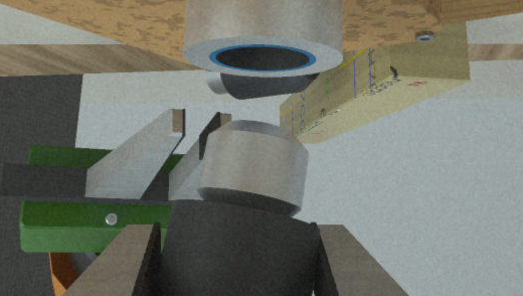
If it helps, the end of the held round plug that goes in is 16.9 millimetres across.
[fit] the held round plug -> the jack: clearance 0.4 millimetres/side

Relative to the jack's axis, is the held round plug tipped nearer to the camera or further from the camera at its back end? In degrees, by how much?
nearer, 8°
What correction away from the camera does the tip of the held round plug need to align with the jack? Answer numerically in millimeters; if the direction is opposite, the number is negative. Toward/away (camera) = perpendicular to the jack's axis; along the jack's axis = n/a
7.6
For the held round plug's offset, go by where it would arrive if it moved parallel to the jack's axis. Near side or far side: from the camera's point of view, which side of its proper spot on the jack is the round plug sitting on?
Near side
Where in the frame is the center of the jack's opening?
[262, 59]
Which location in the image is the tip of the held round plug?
[260, 131]
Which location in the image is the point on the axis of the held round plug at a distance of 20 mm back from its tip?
[238, 256]
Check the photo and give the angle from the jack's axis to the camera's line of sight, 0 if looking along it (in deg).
75°
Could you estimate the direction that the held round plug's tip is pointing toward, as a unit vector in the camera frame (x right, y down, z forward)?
[0.18, -0.90, 0.39]
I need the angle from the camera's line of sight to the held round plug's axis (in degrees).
75°
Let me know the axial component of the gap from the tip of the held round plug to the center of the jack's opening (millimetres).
14.5 mm
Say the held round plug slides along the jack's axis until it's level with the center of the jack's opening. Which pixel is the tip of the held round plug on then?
[262, 48]
